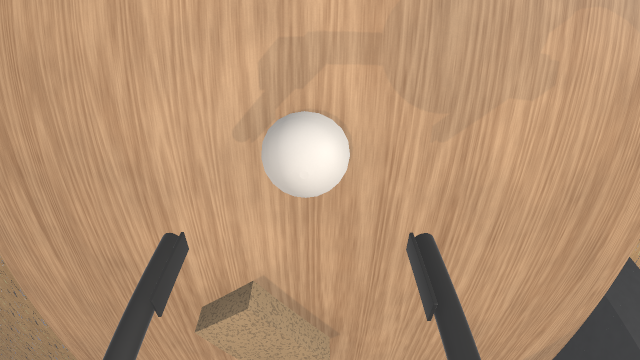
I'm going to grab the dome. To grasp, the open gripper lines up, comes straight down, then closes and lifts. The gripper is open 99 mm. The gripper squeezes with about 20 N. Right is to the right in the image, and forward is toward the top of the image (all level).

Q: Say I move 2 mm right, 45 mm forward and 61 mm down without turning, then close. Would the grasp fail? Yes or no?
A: Yes

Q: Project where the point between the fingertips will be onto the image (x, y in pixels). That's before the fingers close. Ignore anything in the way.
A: (301, 100)
